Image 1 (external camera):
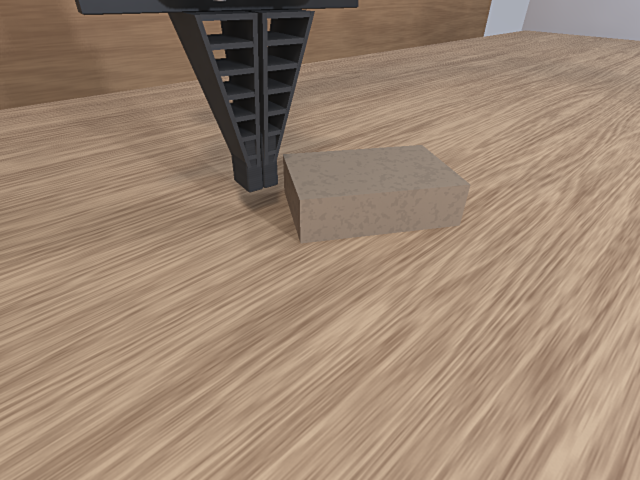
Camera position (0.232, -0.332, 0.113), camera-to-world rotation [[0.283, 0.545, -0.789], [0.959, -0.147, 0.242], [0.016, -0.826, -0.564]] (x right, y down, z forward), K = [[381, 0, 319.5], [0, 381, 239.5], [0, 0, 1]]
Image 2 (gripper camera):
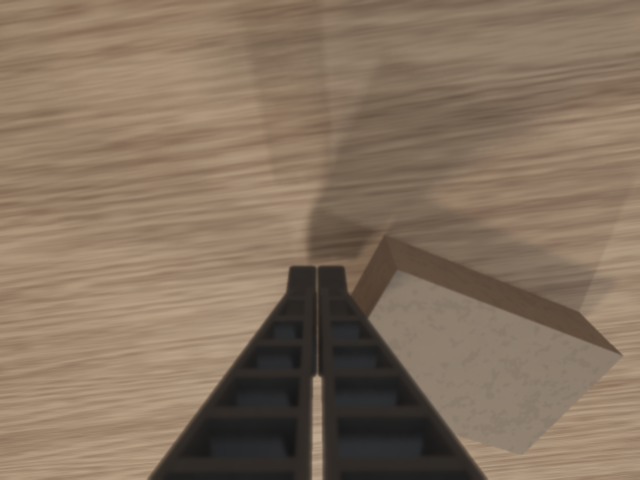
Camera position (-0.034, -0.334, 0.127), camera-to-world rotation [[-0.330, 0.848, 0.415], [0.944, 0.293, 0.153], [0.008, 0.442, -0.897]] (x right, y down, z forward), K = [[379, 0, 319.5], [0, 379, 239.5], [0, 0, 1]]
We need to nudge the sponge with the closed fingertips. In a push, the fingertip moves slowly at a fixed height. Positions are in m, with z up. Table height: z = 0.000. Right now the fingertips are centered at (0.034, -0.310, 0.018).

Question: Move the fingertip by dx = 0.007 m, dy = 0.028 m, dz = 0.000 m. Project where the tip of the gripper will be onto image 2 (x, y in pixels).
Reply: (383, 325)

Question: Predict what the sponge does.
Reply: It slides along with almost no turn.
